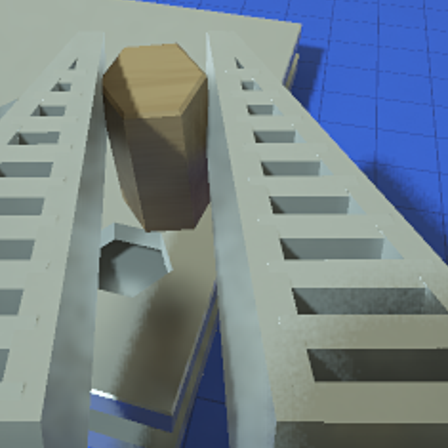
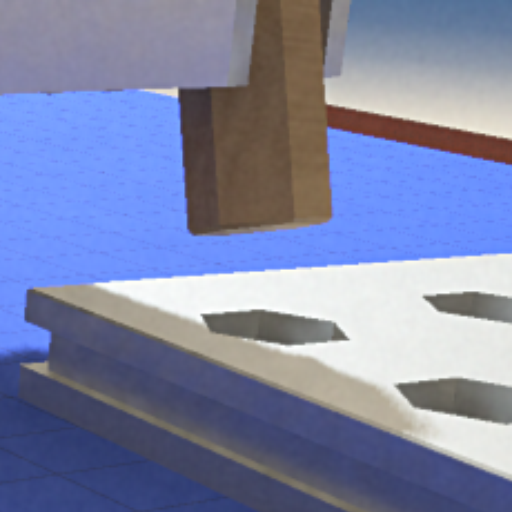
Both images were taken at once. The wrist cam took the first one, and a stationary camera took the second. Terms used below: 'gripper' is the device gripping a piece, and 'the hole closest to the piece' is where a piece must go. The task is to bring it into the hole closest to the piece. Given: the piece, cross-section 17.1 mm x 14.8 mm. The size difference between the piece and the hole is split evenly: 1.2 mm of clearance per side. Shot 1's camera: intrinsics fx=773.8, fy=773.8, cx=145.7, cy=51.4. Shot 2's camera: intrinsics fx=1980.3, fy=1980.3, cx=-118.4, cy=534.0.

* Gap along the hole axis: 13.5 mm
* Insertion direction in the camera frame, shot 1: [0.01, 0.86, 0.51]
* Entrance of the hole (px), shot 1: x=122, y=257
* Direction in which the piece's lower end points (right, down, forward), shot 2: [0.08, 0.99, 0.08]
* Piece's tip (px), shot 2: x=260, y=229
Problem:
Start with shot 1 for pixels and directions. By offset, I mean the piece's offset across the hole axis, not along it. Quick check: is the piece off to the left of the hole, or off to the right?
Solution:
It's off to the right.
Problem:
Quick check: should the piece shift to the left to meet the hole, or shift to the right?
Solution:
It should shift to the left.
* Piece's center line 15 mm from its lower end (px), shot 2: x=251, y=102
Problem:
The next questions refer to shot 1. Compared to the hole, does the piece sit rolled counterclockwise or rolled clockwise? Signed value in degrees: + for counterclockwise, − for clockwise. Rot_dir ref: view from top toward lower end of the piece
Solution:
18.0
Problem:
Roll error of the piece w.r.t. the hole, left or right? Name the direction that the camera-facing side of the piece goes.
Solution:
Right
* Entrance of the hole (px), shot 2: x=273, y=326
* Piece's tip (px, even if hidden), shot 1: x=169, y=196
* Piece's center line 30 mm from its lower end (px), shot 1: x=153, y=90
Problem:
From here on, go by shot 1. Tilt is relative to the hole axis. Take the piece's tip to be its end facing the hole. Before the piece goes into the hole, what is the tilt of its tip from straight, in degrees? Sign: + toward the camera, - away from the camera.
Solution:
-15.6°
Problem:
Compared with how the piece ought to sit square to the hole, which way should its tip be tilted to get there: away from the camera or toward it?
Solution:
Toward it
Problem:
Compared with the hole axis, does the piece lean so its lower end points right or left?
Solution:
Right
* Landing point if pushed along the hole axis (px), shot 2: x=247, y=339
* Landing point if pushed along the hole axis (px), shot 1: x=169, y=250
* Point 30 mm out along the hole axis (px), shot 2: x=303, y=84
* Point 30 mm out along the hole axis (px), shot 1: x=117, y=130
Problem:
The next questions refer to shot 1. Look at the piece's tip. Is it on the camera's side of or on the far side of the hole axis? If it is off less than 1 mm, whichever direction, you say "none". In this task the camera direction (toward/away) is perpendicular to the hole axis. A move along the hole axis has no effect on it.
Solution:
Far side
